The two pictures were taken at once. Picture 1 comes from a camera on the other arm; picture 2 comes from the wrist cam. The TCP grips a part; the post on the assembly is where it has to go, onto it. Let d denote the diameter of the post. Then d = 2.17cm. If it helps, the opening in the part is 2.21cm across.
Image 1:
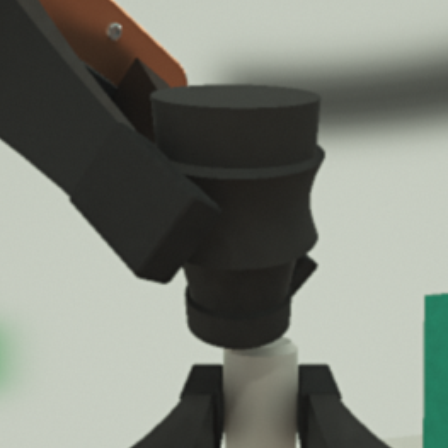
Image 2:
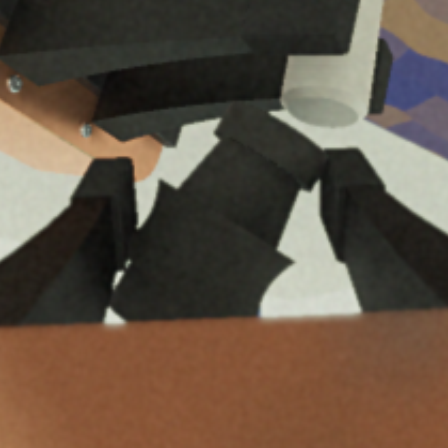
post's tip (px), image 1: (260,340)
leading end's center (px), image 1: (238,319)
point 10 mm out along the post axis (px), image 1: (260,306)
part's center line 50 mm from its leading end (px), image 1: (236,118)
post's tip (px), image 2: (322,113)
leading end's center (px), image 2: (280,131)
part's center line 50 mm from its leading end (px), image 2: (171,312)
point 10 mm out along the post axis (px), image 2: (316,150)
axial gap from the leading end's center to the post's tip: 7.4 mm
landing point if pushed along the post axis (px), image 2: (285,103)
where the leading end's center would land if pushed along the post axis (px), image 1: (239,346)
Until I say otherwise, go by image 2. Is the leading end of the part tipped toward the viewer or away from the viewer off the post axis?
toward
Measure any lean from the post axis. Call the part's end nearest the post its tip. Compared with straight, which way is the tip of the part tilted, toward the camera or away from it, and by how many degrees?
Toward the camera, 10.9°
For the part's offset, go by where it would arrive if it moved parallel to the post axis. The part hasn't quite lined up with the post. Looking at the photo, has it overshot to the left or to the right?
It has overshot to the left.
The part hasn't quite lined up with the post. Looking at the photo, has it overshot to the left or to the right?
It has overshot to the left.
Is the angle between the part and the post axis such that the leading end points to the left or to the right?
right
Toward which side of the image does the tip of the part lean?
Right
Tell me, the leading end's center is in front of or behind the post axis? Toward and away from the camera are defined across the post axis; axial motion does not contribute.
in front
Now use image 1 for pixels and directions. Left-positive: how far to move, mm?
-6.0 mm
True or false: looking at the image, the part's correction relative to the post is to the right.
True
